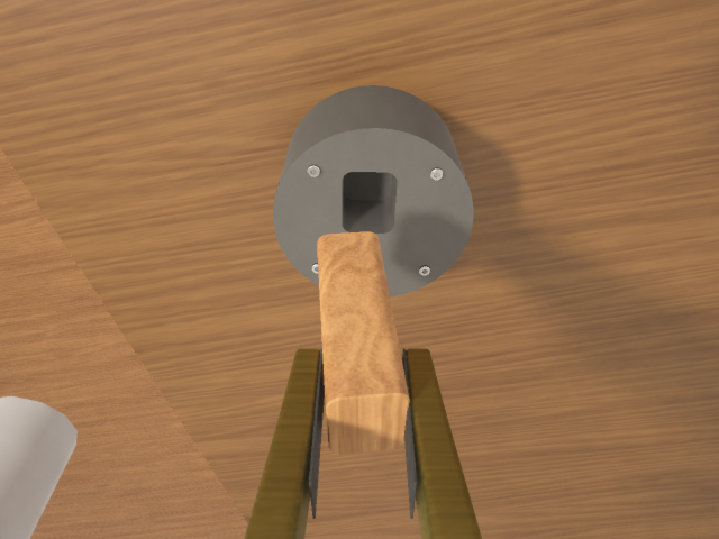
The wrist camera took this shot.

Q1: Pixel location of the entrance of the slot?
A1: [368, 203]

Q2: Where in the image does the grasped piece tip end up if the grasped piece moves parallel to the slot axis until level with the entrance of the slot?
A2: [350, 204]

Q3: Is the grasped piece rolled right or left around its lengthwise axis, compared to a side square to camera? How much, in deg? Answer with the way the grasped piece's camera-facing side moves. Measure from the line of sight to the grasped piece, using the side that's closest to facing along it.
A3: right, 4 deg

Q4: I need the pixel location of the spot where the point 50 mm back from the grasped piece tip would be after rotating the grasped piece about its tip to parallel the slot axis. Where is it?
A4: [344, 378]

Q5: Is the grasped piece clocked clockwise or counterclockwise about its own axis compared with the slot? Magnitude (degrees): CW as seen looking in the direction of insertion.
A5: counterclockwise, 2 deg

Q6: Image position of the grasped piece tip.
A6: [348, 262]

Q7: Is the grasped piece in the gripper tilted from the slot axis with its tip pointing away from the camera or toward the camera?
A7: toward

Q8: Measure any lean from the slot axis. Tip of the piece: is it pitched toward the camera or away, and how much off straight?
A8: Toward, 6°
